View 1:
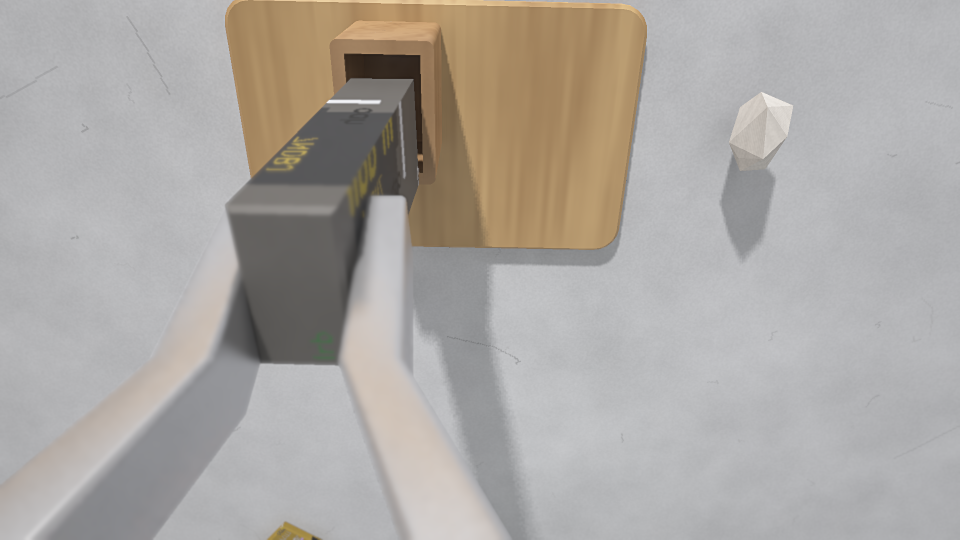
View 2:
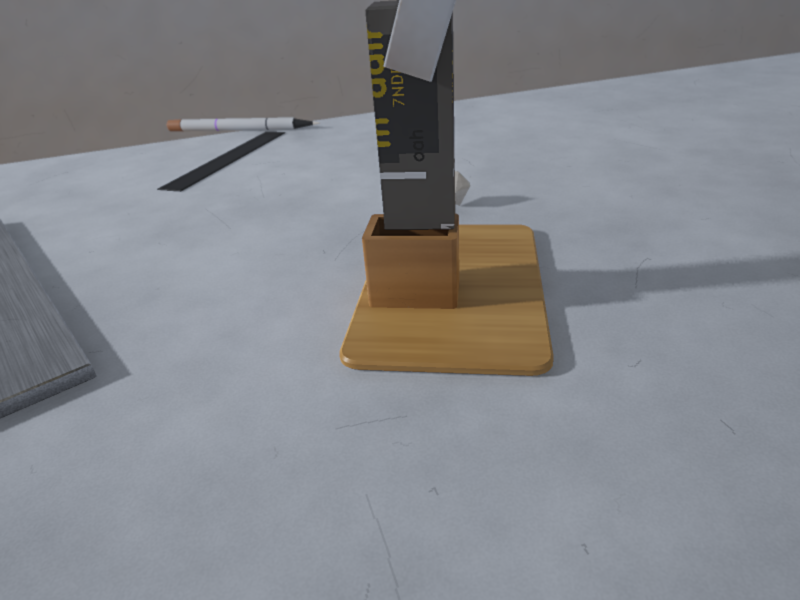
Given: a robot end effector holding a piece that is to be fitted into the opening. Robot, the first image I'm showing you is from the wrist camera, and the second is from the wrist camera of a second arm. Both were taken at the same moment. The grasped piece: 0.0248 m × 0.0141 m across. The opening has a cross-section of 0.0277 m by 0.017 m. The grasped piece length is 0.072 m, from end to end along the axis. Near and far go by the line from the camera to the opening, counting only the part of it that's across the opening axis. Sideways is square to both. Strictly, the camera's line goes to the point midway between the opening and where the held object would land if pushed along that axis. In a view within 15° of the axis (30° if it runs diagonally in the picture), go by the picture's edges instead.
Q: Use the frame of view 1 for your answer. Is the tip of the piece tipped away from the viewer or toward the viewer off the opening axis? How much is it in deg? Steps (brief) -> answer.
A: If it were straight, the piece would be seen about 19° from end-on
It's seen about 20° from end-on
Its rear end leans 20 - 19 = 1° away from the viewer, so its tip points toward the viewer
=> 1° toward
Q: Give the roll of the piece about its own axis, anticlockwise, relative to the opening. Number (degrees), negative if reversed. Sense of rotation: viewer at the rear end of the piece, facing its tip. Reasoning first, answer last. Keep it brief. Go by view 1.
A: Across its tip, its midline runs from [360, 131] to [413, 132]
Matched to the opening, that would run from [360, 131] to [413, 133]
So it's rolled about 1° anticlockwise
=> 1
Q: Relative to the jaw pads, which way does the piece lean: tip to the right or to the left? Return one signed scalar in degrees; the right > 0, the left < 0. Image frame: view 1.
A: 2
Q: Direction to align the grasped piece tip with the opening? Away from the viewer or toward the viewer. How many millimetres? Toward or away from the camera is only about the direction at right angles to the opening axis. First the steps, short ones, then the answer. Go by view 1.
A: View 1: tip at [386, 132], opening at [385, 115]
View 2: tip at [420, 222], opening at [411, 226]
Let g be the gap along the axis, d the offset away from view 1's camera, and s the offset to the right in view 1
s ≈ 1.9 mm
In view 1 it looks 3.2 mm out along the axis: 0.3 g + 0.95 d - 0.02 s = 3.2
In view 2 it looks 1.3 mm out along the axis: 0.91 g - 0.23 d + 0.33 s = 1.3
Solving: g = 1.5 mm, d = 2.9 mm
=> 2.9 mm toward
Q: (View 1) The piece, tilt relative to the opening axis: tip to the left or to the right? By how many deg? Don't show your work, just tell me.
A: 2° right
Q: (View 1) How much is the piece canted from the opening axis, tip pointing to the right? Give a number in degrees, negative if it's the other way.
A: 2
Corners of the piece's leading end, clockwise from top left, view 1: [355, 81], [410, 81], [416, 179], [364, 178]
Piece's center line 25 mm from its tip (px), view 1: [365, 169]
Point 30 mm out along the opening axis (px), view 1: [364, 159]
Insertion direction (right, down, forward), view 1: [0.00, -0.49, 0.87]
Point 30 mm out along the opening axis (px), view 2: [407, 145]
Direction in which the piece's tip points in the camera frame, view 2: [0.07, 0.83, 0.55]
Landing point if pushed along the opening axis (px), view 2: [421, 225]
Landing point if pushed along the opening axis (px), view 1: [387, 130]
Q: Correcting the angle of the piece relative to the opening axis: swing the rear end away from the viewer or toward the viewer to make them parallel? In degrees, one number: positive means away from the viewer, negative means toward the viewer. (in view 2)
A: 2
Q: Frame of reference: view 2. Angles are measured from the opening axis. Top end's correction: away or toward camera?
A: away
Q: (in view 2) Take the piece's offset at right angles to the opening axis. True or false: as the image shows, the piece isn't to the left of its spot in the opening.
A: True
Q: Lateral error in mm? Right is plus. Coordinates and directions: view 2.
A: 3.4 mm
